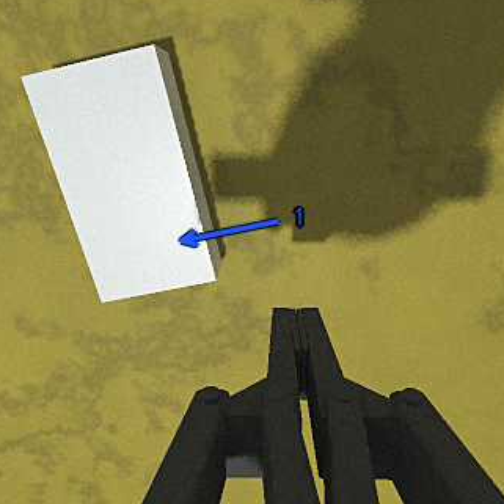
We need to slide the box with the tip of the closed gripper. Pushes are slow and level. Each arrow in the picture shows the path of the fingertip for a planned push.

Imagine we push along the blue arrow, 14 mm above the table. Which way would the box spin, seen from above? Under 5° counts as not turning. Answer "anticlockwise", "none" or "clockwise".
clockwise

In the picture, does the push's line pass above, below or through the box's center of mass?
Below it

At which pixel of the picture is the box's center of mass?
[134, 180]

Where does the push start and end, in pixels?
From [276, 221] to [182, 240]
